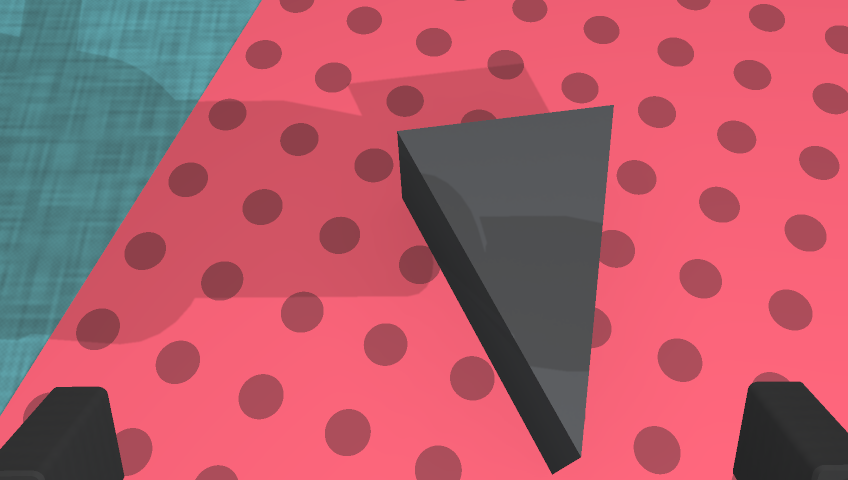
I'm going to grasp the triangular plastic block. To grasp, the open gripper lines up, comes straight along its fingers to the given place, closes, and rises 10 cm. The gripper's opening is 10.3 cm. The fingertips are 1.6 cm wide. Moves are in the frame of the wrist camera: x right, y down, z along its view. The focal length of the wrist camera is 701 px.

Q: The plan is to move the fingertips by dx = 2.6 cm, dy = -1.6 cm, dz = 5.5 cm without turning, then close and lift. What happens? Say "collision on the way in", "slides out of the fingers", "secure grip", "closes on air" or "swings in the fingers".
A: secure grip

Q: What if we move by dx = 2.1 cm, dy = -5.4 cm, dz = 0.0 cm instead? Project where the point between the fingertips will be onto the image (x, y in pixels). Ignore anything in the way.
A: (553, 103)
